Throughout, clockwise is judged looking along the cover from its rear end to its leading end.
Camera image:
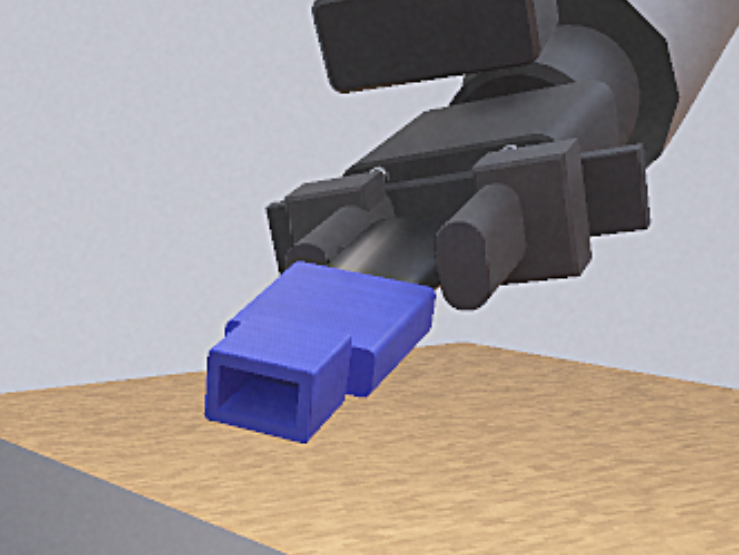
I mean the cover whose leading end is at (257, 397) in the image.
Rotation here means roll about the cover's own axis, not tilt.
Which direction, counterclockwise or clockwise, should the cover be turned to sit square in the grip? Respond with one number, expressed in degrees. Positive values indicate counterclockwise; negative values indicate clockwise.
-18
